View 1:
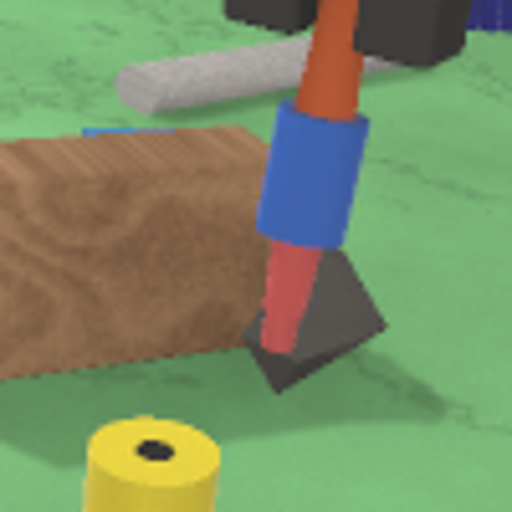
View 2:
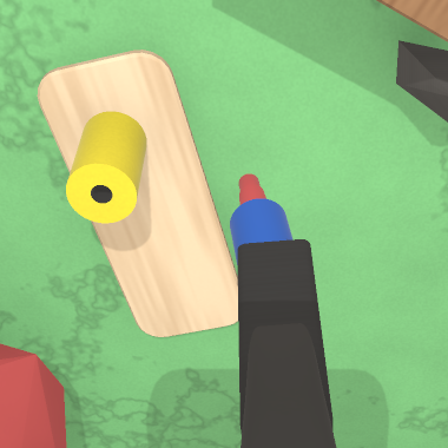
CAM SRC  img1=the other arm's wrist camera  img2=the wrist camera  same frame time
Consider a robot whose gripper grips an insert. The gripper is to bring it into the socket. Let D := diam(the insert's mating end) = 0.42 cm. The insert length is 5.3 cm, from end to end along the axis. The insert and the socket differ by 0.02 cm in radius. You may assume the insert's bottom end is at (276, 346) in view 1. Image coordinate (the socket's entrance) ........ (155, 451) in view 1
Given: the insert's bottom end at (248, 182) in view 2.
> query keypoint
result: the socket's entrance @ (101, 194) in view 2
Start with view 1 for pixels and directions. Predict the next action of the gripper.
Tilt the insert's back end 3° left and 6° toward the camera, pivoting on its tip. Shift the insert 1.23 cm left and 2.78 cm toward the camera. Then slide it straight in.
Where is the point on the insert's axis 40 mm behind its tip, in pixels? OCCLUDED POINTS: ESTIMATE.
(343, 22)
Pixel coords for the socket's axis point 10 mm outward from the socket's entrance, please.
(163, 369)
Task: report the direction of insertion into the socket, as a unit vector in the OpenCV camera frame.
[-0.11, 0.87, 0.48]
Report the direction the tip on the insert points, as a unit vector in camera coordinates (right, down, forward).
[-0.17, 0.91, 0.38]
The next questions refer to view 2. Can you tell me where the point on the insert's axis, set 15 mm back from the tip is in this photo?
(258, 223)
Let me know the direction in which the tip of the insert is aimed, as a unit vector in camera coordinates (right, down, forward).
[-0.15, -0.65, 0.75]
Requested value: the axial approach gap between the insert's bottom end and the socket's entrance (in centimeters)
0.07 cm
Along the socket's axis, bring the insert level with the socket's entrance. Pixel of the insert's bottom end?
(248, 180)
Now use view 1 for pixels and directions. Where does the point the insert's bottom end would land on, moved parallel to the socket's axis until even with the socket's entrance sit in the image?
(275, 352)
